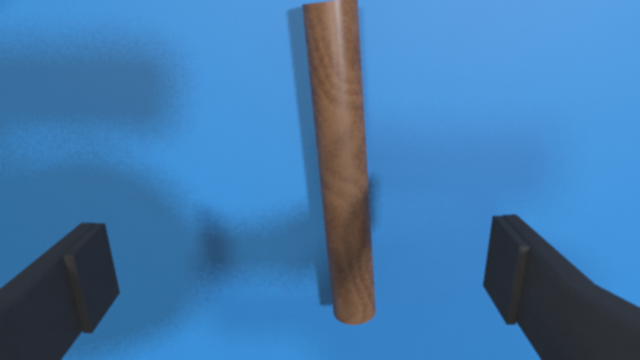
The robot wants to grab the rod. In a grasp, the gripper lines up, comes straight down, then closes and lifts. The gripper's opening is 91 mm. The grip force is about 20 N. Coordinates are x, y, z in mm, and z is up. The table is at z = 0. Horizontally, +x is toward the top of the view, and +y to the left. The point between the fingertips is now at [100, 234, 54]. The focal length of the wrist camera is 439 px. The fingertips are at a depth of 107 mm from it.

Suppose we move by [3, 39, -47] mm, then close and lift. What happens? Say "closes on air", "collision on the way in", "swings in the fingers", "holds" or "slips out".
collision on the way in

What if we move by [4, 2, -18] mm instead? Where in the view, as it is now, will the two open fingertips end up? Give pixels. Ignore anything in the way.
[132, 211] and [459, 204]

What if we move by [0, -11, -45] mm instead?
[203, 188] and [470, 183]
